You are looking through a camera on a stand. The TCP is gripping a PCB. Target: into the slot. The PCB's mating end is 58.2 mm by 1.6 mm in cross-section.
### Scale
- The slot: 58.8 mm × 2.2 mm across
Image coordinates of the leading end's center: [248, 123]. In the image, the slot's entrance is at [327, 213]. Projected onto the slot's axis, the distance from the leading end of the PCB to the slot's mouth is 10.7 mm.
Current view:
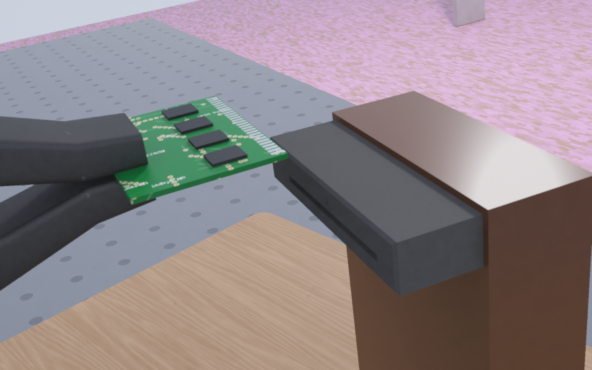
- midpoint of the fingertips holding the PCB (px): [139, 155]
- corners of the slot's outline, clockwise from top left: [289, 175], [376, 254], [376, 261], [290, 181]
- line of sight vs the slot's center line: 71 degrees
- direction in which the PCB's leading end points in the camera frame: [0.90, -0.28, 0.33]
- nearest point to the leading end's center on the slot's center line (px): [293, 224]
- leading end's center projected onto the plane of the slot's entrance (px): [281, 115]
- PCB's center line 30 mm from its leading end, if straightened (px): [151, 148]
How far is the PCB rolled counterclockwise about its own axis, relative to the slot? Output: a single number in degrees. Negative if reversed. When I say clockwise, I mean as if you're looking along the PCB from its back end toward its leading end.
-2
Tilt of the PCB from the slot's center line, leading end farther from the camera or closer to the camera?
farther
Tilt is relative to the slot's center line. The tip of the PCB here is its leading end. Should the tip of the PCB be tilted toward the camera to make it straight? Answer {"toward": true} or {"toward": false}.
{"toward": true}
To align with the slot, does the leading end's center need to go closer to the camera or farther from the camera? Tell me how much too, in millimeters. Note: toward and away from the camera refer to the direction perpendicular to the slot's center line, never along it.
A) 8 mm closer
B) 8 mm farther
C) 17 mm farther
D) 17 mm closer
D
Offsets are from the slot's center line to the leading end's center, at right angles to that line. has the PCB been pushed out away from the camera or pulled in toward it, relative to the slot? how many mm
pushed out away from the camera, 17 mm
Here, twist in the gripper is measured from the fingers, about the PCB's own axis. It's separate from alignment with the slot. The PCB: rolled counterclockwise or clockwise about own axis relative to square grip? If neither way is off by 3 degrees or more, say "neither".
neither
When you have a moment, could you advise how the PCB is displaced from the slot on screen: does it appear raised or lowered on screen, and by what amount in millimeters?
Raised, 32 mm
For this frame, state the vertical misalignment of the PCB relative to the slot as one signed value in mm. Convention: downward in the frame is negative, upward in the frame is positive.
+32 mm
